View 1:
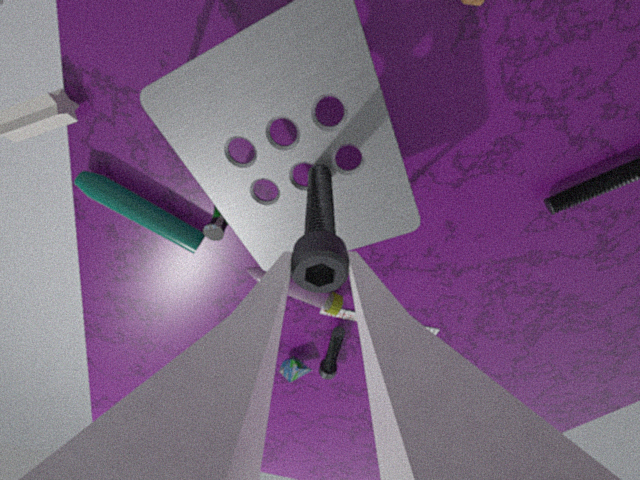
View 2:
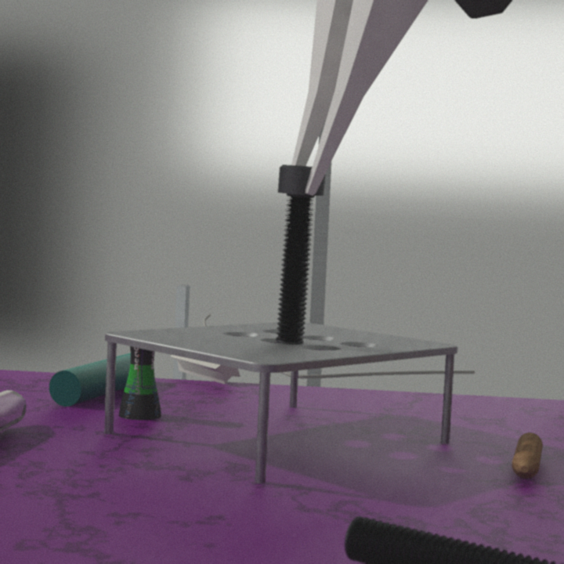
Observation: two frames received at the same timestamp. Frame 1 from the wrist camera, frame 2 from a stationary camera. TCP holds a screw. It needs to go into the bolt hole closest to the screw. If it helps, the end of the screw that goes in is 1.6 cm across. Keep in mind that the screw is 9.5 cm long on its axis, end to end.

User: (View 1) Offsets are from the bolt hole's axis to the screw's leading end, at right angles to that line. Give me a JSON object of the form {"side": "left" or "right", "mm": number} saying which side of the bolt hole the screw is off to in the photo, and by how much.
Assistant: {"side": "right", "mm": 9.5}

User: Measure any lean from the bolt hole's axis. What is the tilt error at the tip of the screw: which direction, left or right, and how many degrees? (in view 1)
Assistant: Left, 4°

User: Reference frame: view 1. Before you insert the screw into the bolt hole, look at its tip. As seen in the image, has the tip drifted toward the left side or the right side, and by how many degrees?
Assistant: The left side, 4 degrees

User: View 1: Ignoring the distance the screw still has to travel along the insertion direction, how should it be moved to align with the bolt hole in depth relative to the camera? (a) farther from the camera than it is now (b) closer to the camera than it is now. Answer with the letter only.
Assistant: a

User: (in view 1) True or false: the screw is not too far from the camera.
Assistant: True

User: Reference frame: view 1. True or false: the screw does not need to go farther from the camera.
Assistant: False
